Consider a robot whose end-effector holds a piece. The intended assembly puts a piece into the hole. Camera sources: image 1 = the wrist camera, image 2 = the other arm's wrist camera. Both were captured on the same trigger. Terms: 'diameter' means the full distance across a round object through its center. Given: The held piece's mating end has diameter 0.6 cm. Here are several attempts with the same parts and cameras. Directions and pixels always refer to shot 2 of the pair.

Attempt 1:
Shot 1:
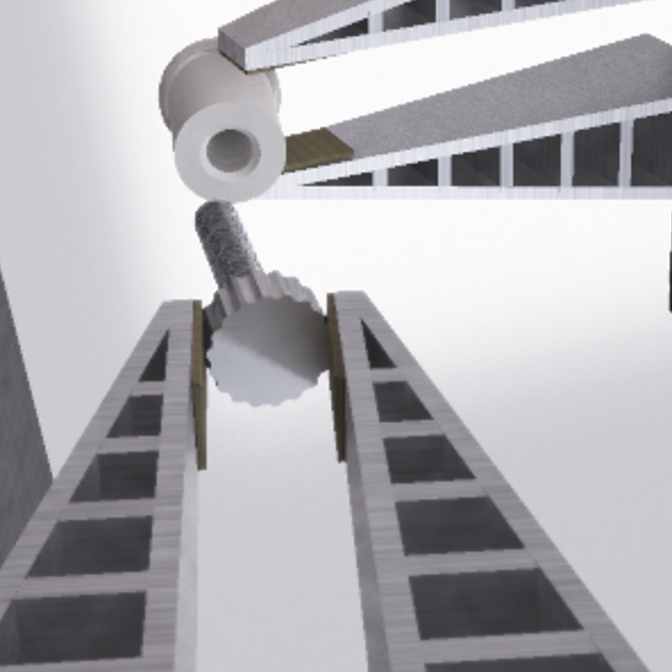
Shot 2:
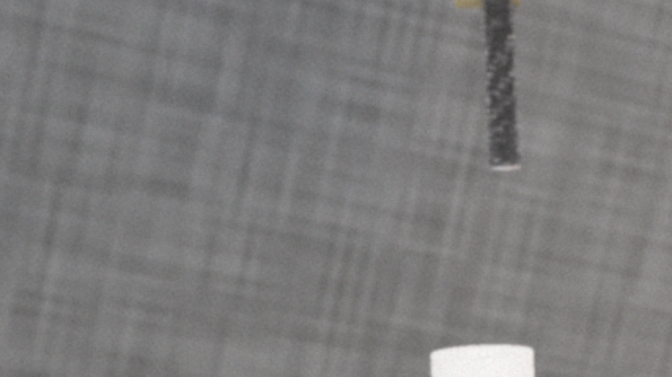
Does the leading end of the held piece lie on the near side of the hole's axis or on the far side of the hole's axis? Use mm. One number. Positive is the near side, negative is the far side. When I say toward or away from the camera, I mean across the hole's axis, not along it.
-3.9
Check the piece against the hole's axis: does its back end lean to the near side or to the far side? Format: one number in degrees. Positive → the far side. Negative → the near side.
-6.7
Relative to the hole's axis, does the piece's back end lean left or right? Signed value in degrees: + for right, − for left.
-0.3
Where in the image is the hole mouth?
(482, 352)
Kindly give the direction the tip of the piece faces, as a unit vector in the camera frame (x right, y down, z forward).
[0.04, 0.97, 0.23]

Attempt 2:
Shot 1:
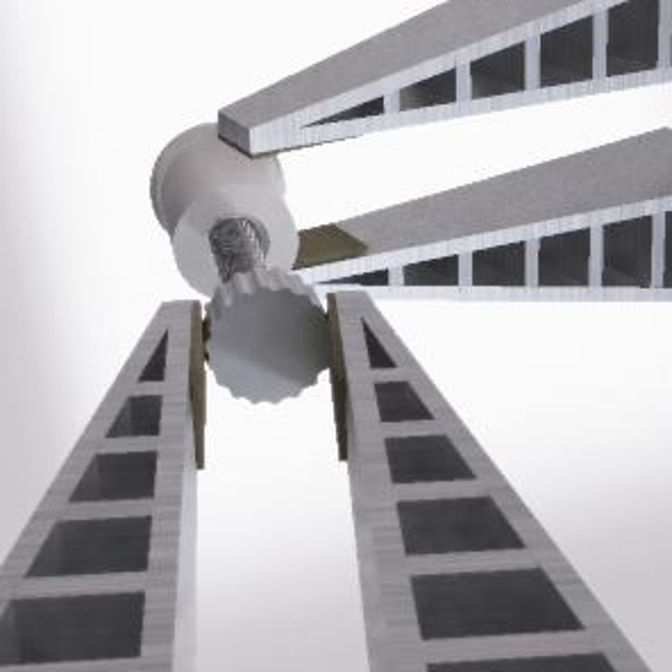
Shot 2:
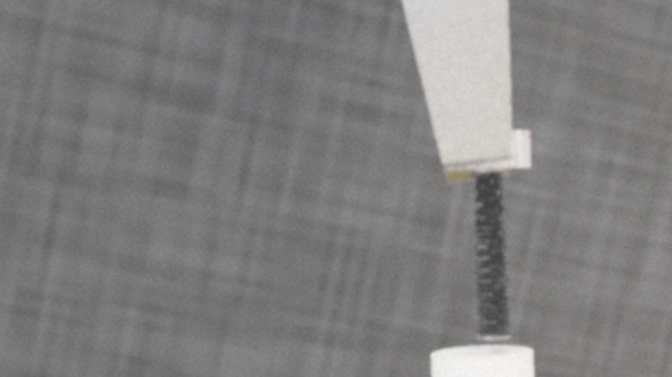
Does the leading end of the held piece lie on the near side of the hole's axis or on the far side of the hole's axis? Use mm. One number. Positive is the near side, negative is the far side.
-0.8
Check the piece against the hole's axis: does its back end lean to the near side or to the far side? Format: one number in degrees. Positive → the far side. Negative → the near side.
-0.7
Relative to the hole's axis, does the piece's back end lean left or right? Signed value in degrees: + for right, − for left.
0.0
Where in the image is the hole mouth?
(482, 352)
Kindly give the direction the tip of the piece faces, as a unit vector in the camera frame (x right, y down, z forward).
[0.04, 0.99, 0.12]

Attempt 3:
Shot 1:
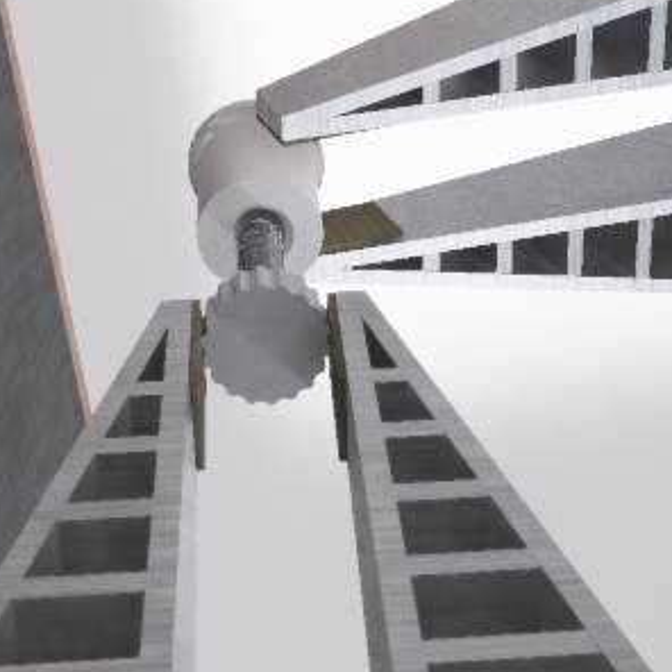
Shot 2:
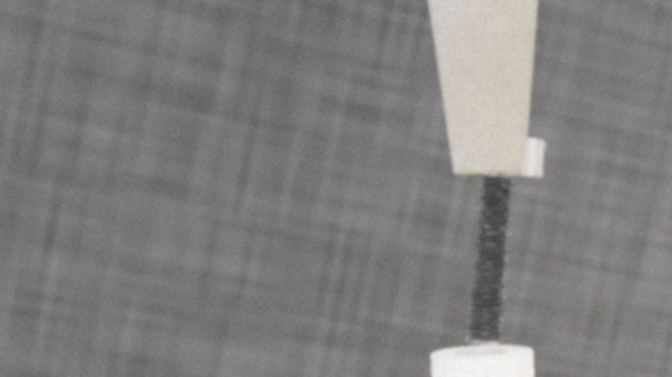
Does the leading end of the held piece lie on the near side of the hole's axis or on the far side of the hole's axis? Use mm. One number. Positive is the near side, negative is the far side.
-0.1
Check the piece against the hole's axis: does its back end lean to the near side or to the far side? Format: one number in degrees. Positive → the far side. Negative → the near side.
-0.3
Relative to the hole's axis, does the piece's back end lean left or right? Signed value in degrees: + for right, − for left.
7.2
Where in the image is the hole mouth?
(482, 352)
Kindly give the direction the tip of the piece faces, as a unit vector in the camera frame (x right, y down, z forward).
[-0.09, 0.99, 0.11]

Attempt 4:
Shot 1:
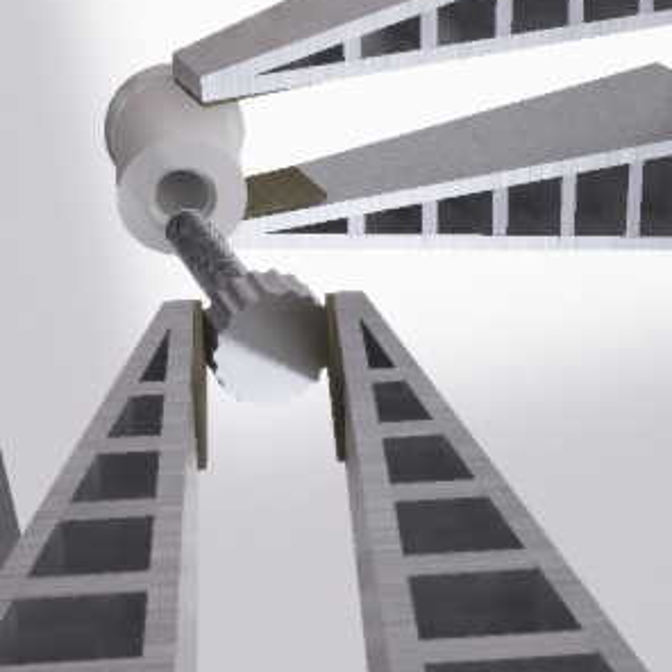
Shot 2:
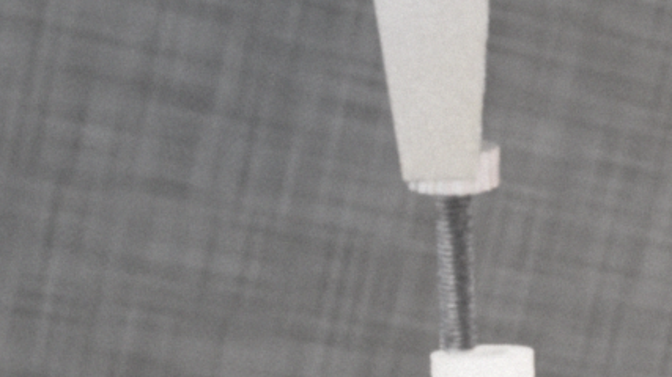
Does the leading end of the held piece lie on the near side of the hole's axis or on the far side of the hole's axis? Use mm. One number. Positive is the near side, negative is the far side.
0.2
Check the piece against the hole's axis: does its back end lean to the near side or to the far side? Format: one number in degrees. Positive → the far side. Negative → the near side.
-14.3
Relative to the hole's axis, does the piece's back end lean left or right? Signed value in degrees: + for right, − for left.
0.7
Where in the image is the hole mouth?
(482, 352)
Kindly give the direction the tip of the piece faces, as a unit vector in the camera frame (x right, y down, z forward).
[0.01, 0.94, 0.35]
